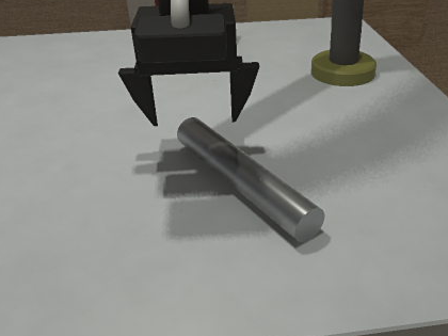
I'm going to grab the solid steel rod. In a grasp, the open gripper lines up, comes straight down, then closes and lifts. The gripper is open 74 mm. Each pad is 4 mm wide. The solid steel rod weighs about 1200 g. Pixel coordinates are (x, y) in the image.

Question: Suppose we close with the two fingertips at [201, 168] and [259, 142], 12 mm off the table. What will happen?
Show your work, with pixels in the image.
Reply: Way in: clear.
The fingers overlap it by 21 mm from their tips.
Width at the pads: 32 mm
Once gripped, the pads press on it head-on.
Weight: about 1200 g
Center of mass: [241, 171], 35 mm horizontally from the middle of where it's gripped
That's more twist than the pads can resist.
Answer: It swings in the fingers, since they grip too far from its center of mass.
